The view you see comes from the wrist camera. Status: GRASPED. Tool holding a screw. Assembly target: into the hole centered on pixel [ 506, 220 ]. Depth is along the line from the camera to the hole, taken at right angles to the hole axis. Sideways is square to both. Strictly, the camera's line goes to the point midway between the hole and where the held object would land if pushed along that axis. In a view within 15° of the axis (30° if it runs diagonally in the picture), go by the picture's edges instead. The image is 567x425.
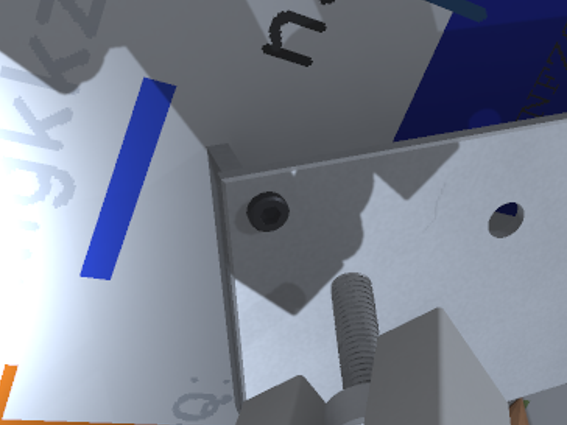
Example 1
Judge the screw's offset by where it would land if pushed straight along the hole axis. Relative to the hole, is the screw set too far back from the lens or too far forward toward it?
Too far forward toward the lens, 14.8 mm.

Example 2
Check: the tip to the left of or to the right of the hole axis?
left

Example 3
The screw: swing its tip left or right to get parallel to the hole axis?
left

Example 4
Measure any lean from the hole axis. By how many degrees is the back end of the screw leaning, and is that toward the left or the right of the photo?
19.4°, toward the left.

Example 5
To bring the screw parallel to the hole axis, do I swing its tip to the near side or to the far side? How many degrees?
0.1° to the far side

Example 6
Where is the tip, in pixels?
x=351, y=285

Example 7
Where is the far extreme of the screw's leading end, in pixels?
x=361, y=296

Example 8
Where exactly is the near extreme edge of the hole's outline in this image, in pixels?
x=498, y=208

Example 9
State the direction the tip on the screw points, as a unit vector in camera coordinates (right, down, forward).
[-0.18, -0.79, 0.58]

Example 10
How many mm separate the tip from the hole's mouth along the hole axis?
5.5 mm

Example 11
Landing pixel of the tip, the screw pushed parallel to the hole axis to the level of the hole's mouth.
x=336, y=263
